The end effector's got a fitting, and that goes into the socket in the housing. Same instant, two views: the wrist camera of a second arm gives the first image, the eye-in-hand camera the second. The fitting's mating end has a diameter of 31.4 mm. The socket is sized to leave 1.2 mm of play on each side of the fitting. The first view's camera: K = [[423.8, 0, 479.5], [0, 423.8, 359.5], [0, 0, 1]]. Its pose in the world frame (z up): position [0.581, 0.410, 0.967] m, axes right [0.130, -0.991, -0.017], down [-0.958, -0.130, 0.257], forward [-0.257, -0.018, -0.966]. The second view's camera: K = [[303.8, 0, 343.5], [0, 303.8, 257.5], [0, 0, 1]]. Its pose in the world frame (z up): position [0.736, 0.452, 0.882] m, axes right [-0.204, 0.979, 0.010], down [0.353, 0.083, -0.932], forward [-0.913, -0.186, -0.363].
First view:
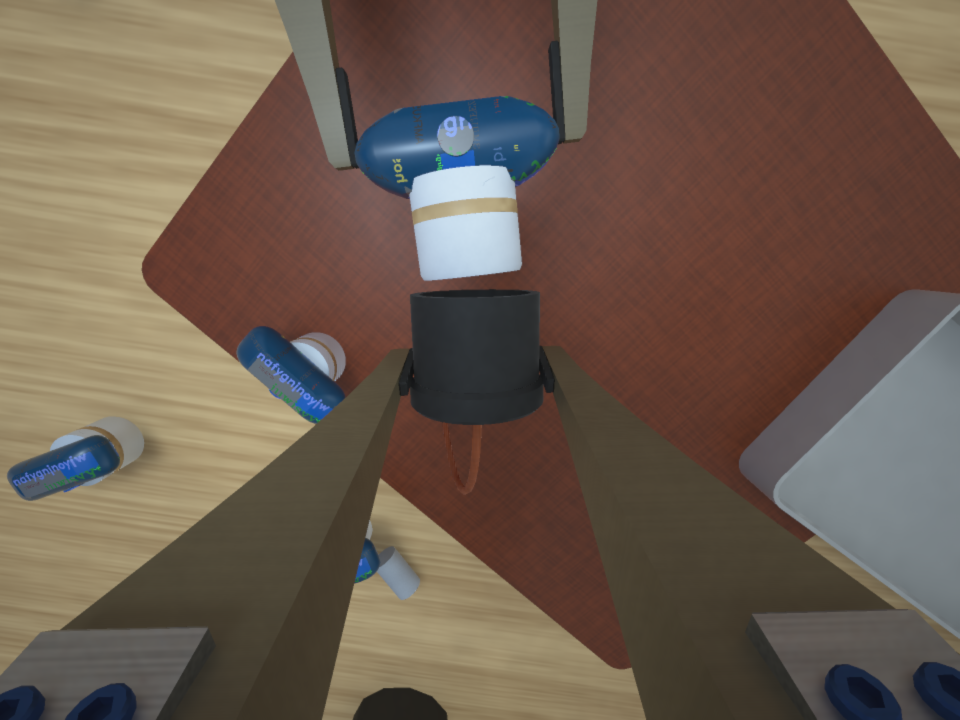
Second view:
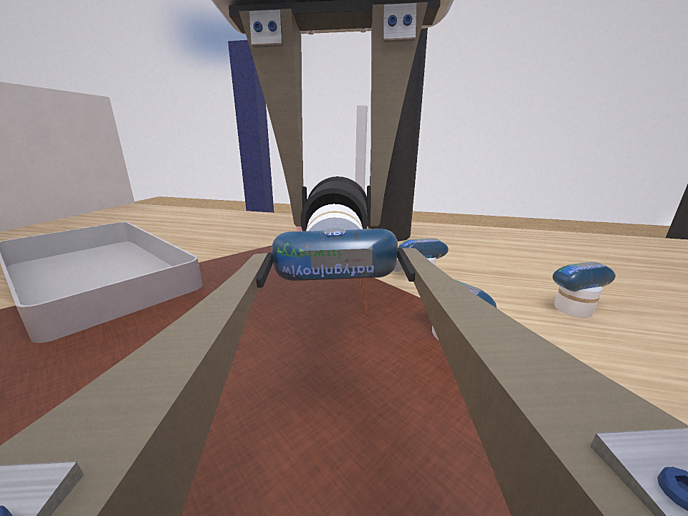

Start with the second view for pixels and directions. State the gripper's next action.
Swing the fitting's rear end 5.2 degrees to the left, pivoting on its leading end. Move the fitting 2 mm to the left and 3 mm nearer to the camera. Then push it straight in.
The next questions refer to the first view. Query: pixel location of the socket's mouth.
(475, 293)
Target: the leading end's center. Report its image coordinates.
(471, 274)
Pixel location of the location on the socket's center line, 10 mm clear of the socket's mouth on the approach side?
(474, 259)
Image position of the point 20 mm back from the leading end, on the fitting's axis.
(464, 207)
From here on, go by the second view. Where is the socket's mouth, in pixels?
(333, 222)
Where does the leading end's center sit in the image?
(334, 230)
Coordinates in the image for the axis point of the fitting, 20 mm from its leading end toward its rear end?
(335, 242)
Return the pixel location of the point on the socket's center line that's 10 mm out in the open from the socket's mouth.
(332, 227)
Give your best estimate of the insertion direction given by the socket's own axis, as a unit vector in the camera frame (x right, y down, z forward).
[0.06, -0.40, 0.92]
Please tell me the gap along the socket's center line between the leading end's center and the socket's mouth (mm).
5 mm
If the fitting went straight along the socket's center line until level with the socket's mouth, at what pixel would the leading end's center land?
(335, 227)
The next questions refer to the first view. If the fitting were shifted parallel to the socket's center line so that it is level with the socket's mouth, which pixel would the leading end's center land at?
(472, 292)
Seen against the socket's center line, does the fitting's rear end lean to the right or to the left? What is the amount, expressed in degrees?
left, 5.4 degrees
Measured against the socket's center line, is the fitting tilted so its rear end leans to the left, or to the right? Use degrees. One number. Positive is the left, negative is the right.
5.4
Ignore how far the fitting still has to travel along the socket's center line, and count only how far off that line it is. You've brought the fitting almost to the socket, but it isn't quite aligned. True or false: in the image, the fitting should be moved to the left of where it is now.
False
